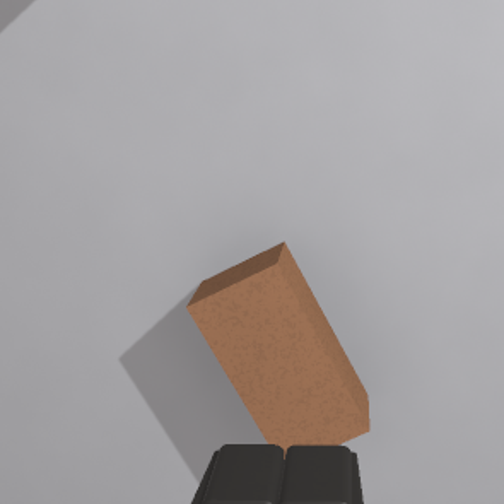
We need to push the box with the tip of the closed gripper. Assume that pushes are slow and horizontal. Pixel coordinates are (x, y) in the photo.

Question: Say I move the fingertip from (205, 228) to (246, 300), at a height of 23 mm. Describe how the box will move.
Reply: It slides along with almost no turn.
